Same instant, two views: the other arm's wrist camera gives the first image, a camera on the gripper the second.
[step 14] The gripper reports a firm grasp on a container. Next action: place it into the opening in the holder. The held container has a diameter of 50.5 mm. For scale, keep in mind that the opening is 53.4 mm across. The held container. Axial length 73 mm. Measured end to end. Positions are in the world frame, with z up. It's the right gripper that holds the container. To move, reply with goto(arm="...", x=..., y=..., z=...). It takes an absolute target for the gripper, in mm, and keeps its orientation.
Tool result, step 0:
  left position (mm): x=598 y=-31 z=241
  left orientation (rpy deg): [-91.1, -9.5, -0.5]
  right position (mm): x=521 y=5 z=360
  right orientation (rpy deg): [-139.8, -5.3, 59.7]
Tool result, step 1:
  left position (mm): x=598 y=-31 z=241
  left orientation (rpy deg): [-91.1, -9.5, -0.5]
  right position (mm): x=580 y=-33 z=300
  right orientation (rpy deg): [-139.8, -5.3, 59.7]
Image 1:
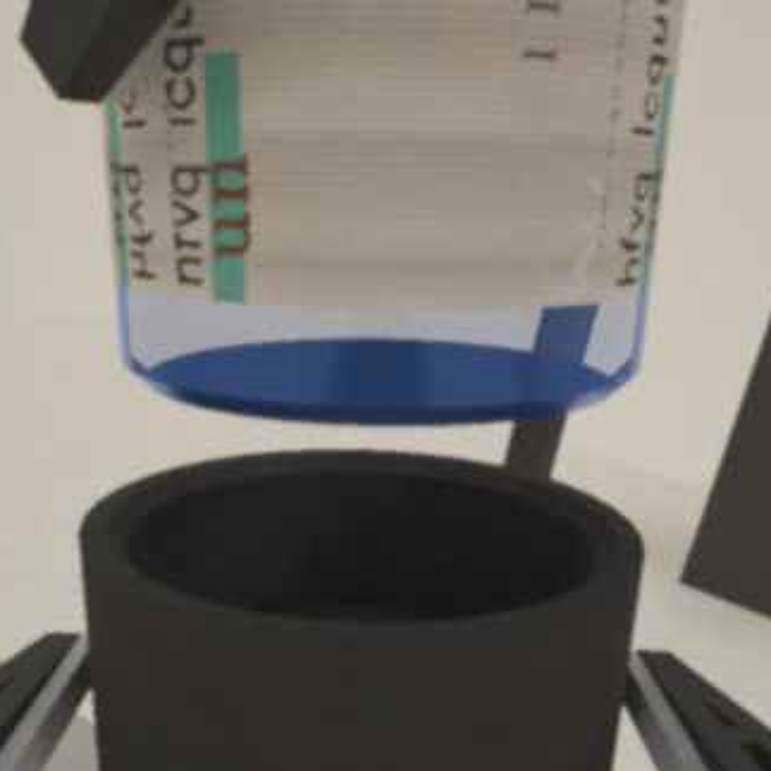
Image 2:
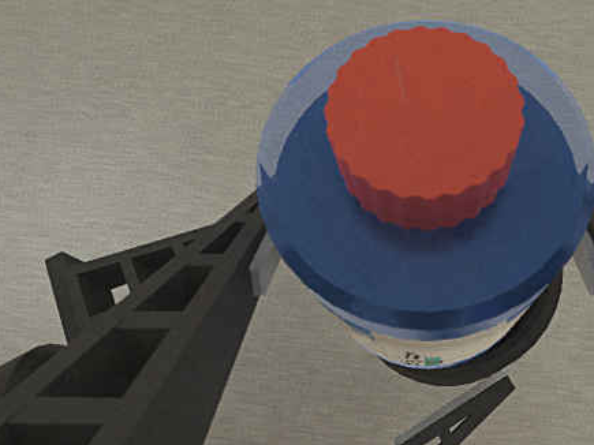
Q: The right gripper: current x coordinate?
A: 580
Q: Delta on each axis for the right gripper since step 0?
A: x=59 y=-38 z=-60
